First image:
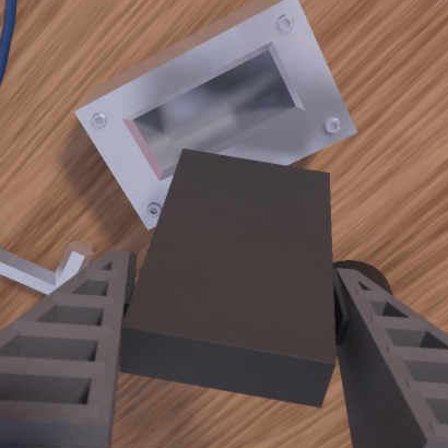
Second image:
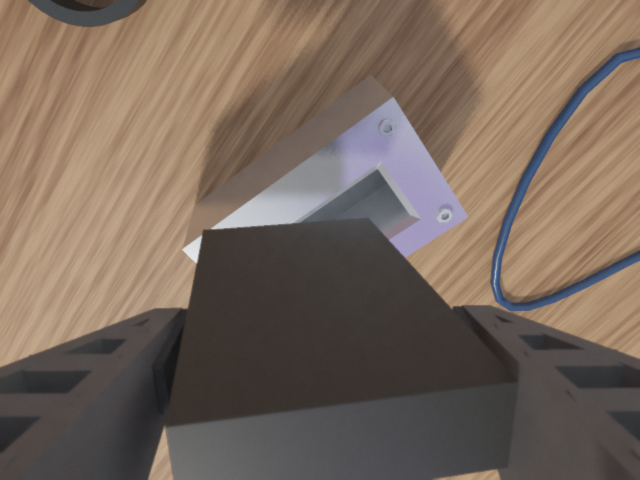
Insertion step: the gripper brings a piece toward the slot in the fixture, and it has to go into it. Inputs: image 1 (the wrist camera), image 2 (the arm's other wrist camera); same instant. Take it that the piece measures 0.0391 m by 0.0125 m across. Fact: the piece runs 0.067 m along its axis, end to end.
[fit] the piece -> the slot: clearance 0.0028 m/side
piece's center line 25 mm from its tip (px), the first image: (244, 234)
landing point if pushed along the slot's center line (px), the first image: (251, 153)
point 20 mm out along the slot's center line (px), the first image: (209, 136)
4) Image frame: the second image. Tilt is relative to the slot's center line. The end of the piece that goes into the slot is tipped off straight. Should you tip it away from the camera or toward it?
toward
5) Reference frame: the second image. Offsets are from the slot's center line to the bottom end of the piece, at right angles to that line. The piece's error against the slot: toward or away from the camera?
Toward
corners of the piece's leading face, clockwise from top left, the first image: (182, 148), (329, 172), (319, 211), (178, 187)
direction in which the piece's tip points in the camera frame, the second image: [-0.16, -0.32, 0.93]
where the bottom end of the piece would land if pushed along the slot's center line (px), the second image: (285, 209)
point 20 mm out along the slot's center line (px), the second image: (340, 276)
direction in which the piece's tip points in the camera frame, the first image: [0.12, -0.57, 0.81]
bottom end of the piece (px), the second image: (288, 248)
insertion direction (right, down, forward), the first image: [0.04, -0.44, 0.90]
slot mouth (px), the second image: (331, 239)
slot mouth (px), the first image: (213, 114)
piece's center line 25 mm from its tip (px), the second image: (302, 292)
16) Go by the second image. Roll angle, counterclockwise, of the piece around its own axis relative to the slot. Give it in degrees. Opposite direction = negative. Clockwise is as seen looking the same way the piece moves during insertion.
-35
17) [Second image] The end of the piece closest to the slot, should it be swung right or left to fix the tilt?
It should be swung right.
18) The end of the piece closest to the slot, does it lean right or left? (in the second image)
It leans left.
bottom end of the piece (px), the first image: (252, 180)
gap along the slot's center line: 21.4 mm
